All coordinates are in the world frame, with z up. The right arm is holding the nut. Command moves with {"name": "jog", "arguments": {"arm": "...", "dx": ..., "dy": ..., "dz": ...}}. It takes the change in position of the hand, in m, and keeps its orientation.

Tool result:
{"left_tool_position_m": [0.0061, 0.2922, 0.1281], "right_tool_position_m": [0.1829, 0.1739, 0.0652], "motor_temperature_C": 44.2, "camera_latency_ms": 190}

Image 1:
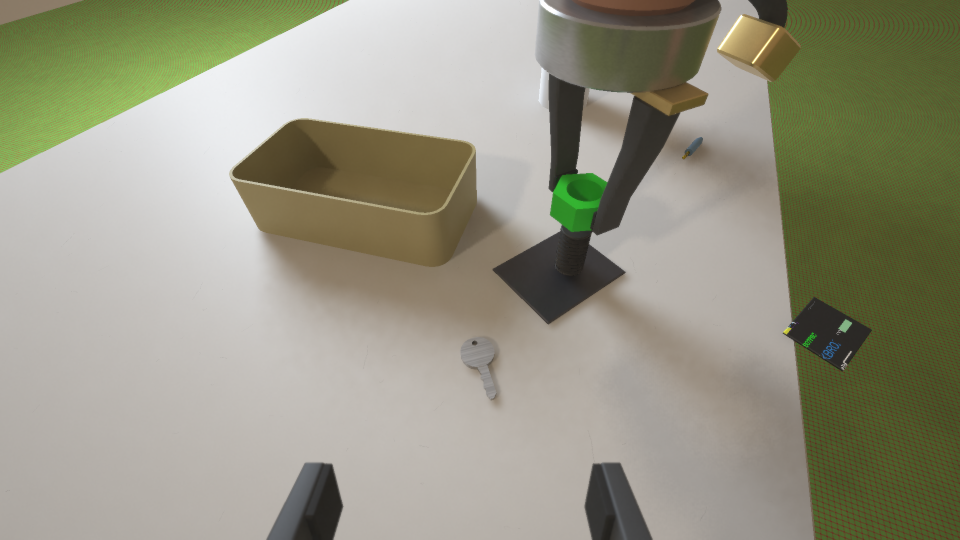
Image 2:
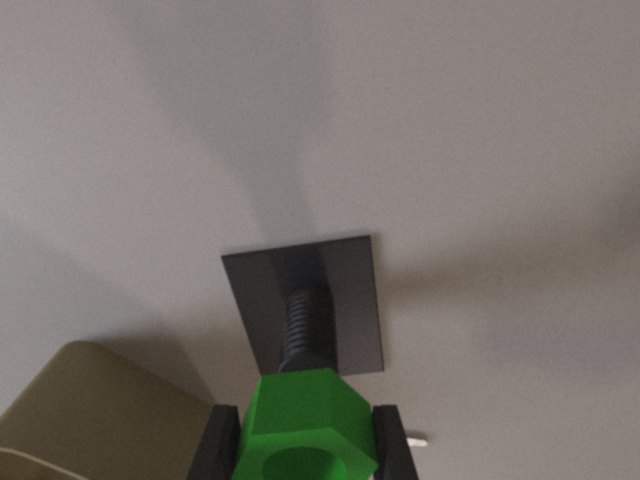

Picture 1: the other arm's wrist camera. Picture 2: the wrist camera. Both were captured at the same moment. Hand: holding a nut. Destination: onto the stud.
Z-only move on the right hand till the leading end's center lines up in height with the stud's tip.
{"name": "jog", "arguments": {"arm": "right", "dx": 0.0000, "dy": 0.0000, "dz": -0.0142}}
